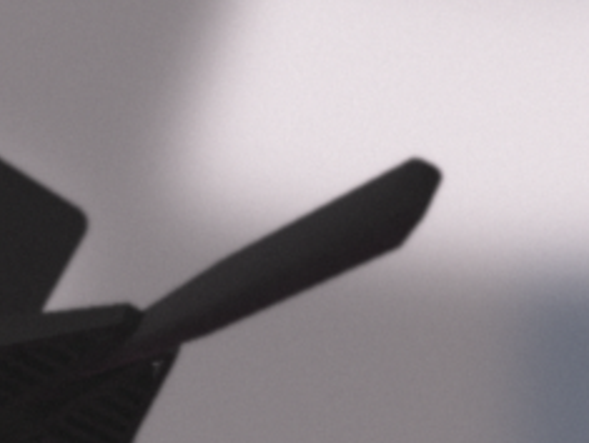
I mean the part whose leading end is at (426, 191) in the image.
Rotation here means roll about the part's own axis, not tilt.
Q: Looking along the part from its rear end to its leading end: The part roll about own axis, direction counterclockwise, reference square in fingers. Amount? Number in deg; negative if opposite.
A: +6
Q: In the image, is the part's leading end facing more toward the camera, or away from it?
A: toward
